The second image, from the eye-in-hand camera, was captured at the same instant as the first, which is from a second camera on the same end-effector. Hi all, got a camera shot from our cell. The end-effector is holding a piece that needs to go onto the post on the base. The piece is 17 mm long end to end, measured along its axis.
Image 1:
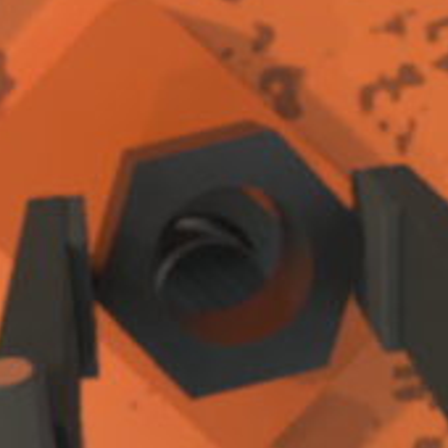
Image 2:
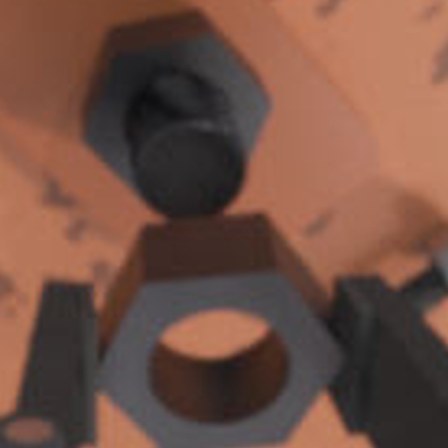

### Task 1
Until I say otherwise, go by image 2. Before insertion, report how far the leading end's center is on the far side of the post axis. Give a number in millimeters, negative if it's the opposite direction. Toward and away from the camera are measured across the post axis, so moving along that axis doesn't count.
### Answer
13
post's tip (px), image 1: [214, 297]
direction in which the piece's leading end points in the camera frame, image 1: [-0.05, -0.08, 1.00]
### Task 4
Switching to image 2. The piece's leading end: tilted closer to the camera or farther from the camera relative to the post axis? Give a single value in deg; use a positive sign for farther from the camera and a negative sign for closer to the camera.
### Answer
1.0
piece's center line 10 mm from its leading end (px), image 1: [222, 255]
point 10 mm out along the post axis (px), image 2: [198, 204]
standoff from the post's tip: 19 mm
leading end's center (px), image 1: [209, 241]
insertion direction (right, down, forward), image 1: [0.01, -0.09, 1.00]
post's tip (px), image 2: [191, 176]
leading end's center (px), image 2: [212, 304]
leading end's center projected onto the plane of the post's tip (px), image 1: [196, 219]
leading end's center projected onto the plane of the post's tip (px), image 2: [198, 243]
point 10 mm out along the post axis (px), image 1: [221, 313]
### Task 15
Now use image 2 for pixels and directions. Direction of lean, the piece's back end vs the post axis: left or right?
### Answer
left
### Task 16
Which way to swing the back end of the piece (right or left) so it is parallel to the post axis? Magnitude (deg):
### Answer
3.5 degrees right
